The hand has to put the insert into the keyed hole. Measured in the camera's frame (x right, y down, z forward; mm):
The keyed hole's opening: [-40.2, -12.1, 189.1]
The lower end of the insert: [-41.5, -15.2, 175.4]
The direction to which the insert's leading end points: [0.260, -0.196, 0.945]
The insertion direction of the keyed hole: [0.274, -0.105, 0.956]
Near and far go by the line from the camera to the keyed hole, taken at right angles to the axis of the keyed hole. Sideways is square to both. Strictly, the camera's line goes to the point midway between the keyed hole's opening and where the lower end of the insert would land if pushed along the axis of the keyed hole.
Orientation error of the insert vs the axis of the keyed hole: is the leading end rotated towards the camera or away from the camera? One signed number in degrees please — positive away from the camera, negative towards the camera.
0
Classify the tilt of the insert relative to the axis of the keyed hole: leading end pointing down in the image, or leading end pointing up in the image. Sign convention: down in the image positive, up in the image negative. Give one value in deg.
-5
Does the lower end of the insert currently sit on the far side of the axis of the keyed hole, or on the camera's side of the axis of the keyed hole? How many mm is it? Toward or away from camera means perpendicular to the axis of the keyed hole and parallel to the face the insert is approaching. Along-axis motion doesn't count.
2.7 mm to the camera's side
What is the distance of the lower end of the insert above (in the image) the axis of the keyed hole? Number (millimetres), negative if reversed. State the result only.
+4.3
